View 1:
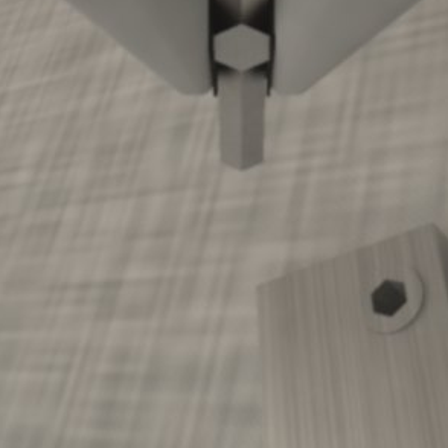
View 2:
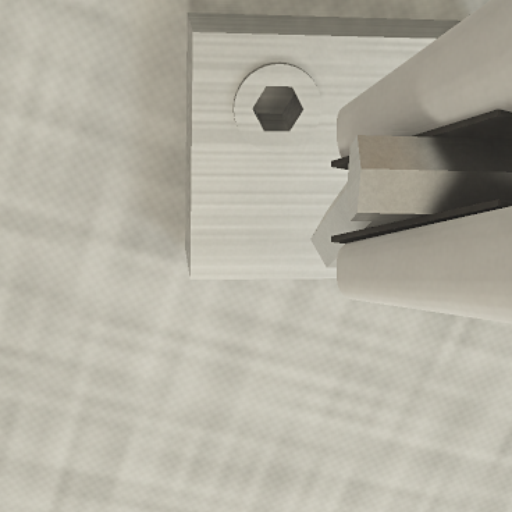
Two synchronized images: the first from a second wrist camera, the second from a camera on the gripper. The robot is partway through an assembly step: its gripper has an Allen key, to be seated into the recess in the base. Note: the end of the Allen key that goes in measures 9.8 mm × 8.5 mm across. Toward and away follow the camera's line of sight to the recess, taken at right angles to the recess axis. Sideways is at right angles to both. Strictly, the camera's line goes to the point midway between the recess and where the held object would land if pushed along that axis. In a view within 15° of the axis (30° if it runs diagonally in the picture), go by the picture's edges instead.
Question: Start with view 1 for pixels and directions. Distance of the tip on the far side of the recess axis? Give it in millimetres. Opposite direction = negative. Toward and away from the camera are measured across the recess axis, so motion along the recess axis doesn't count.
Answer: -1
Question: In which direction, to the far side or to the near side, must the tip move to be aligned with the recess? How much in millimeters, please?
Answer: 1 mm to the far side
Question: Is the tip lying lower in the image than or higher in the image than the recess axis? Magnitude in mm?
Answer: 1 mm higher
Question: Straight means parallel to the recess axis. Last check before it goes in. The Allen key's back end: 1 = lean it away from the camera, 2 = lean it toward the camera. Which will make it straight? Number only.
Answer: 1
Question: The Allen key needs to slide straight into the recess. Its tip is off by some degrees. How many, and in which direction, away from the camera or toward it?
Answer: 17 degrees, away from the camera.
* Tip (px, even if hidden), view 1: x=241, y=154
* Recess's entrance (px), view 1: x=388, y=297
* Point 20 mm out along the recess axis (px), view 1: x=350, y=263
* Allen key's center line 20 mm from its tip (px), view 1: x=241, y=82
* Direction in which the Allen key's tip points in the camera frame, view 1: [0.00, 0.69, 0.72]
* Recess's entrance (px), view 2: x=278, y=109
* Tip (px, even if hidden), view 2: x=342, y=240
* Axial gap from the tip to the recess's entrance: 69 mm
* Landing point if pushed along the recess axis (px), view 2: x=278, y=102
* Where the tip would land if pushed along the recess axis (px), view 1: x=393, y=296
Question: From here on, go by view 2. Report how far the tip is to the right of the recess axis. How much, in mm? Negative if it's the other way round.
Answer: 1
